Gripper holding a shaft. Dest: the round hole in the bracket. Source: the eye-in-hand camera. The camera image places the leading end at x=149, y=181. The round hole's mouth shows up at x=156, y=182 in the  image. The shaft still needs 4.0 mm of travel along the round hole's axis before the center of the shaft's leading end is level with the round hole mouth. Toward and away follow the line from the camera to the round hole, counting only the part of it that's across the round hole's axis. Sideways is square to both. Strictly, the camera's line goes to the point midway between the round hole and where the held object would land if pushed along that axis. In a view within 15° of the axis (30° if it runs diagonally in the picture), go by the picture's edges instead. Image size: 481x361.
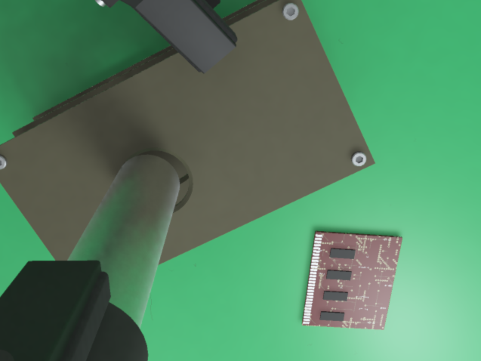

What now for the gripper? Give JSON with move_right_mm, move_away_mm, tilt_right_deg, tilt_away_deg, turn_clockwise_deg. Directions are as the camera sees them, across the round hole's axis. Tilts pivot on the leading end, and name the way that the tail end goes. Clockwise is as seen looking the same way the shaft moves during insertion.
{"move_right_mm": 2.7, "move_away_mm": 1.4, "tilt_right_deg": 1, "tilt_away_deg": -3, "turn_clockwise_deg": 0}
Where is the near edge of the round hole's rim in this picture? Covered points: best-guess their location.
x=166, y=153
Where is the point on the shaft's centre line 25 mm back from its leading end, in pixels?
x=136, y=211
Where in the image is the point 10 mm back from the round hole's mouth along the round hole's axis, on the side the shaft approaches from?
x=152, y=192
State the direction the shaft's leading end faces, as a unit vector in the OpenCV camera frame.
[0.01, -0.35, 0.94]
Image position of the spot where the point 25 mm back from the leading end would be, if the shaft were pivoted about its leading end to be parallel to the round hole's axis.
x=138, y=208
